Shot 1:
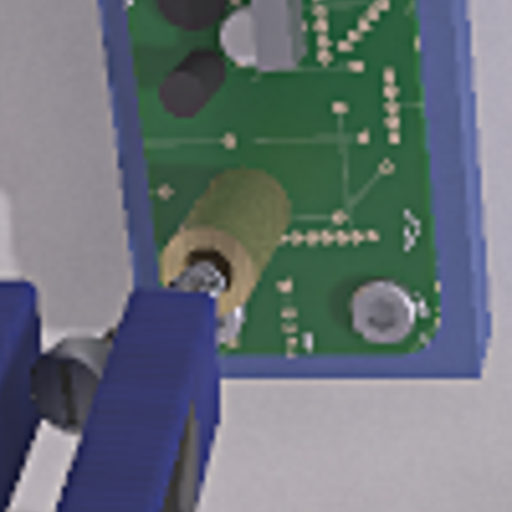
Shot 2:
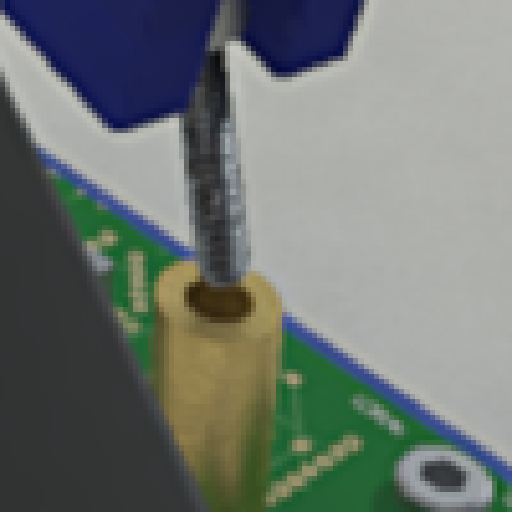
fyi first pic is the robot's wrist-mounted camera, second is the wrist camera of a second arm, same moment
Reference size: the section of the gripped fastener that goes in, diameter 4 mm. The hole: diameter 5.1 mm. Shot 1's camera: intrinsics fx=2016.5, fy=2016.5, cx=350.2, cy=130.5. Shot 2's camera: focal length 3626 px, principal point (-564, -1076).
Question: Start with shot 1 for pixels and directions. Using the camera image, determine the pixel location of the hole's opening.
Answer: (206, 272)

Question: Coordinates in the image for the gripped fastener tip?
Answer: (204, 281)

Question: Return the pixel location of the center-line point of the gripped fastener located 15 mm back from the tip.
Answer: (130, 342)

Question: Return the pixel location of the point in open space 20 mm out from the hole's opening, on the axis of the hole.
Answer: (150, 362)

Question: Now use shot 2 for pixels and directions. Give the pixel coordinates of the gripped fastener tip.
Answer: (223, 266)

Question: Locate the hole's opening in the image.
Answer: (218, 299)

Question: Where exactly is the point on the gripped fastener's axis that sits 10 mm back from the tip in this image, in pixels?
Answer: (210, 157)

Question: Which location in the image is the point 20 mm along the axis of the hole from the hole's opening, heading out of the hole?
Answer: (236, 60)

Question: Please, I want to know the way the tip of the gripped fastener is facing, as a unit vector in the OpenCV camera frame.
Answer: [0.17, 0.91, 0.38]

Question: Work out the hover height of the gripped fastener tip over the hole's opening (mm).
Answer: 2.5

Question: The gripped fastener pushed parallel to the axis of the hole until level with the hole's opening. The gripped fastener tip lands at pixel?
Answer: (221, 296)

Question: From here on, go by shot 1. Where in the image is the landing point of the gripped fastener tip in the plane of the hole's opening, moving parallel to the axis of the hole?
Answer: (211, 271)

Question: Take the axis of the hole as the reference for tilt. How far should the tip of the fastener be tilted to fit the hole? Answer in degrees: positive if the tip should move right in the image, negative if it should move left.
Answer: -11°

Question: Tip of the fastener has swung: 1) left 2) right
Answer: 2

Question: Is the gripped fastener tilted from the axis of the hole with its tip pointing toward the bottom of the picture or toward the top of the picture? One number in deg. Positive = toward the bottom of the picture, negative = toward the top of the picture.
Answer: 1

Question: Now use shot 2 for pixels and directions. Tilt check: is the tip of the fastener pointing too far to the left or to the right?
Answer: right

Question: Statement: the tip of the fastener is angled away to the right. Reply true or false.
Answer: true
